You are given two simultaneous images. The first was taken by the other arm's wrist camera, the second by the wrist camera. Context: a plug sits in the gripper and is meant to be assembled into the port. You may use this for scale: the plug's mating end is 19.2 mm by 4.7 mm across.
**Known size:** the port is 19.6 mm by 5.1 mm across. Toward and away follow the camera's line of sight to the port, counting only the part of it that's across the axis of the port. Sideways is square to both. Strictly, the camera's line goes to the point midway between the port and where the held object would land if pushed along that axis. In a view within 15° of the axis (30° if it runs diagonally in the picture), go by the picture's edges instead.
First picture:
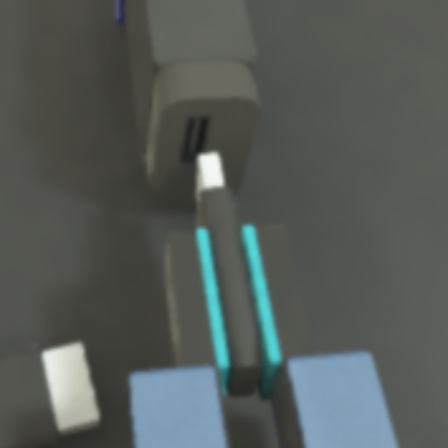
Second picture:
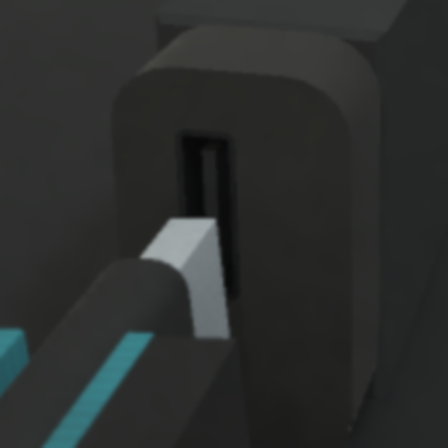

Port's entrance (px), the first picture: (194, 140)
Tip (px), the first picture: (206, 174)
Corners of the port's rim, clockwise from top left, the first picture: (188, 118), (208, 117), (200, 160), (181, 161)
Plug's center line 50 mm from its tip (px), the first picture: (242, 372)
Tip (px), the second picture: (203, 298)
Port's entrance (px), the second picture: (208, 216)
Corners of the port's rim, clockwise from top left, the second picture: (181, 134), (228, 138), (234, 295), (189, 291)
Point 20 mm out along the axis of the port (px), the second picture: (120, 335)
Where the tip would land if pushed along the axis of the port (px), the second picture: (232, 255)
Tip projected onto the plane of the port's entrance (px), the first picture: (202, 149)
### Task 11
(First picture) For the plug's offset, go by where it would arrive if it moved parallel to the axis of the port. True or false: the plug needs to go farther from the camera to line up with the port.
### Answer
False
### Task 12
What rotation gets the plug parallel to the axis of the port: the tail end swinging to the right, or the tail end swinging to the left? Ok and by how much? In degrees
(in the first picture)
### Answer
Left, 0.5°
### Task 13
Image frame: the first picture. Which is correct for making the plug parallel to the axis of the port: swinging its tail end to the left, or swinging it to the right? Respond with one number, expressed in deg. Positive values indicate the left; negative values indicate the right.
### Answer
0.5
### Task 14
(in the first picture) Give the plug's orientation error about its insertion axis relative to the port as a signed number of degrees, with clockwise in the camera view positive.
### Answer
-4.1°
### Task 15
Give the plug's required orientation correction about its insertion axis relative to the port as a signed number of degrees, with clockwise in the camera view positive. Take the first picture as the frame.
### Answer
4.1°
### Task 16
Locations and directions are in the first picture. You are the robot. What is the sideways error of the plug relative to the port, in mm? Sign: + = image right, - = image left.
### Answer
+1.5 mm
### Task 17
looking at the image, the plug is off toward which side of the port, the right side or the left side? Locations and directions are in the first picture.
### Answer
the right side
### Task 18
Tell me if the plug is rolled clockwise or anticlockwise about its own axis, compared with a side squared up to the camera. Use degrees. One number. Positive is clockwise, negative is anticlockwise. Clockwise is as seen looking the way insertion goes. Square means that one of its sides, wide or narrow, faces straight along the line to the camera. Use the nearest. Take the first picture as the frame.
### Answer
8.3
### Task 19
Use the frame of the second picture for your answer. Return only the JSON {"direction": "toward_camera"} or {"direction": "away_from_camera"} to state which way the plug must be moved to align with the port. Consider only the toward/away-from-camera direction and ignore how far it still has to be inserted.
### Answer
{"direction": "toward_camera"}
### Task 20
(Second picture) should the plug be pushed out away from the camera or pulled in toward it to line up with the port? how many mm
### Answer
pulled in toward the camera, 2.6 mm
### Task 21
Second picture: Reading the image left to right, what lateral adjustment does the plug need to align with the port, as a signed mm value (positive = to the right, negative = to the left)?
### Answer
-4.6 mm
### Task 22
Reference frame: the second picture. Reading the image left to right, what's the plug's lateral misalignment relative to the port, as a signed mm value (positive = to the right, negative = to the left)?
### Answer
+4.6 mm
